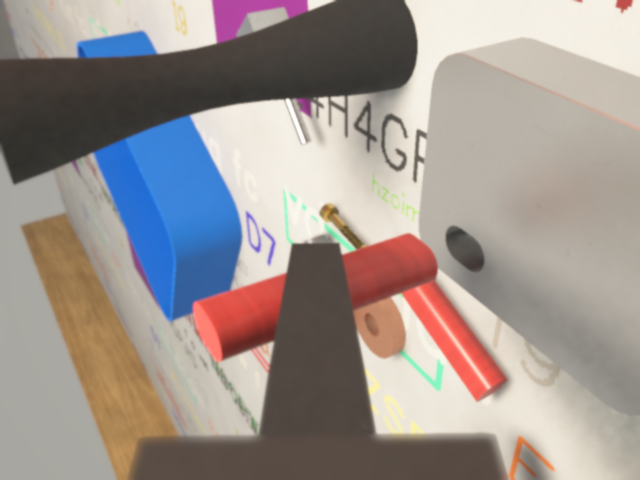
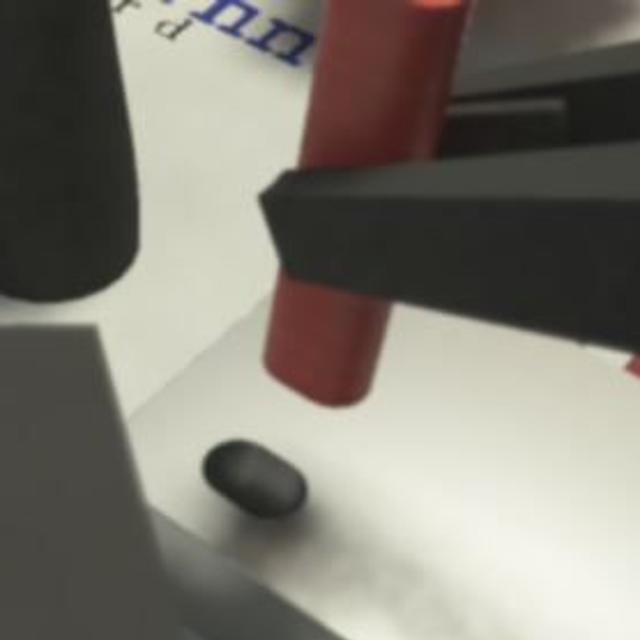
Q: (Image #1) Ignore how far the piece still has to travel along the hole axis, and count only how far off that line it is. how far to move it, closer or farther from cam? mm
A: farther, 6 mm

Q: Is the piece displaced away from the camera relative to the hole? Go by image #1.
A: No

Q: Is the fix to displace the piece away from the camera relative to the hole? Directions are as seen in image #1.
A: Yes

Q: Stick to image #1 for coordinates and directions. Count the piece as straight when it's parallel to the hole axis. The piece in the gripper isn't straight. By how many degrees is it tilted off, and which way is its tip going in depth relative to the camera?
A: 2°, tip away from the camera

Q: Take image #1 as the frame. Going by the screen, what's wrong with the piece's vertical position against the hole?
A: It's high

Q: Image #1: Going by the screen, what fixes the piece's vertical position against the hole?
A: Bring it lower

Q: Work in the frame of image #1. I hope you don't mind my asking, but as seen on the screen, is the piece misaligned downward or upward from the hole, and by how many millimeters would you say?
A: Upward, 2 mm

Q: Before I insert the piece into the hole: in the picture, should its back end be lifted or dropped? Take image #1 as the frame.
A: Dropped

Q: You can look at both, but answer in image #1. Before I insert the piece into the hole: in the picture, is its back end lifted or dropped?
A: Lifted
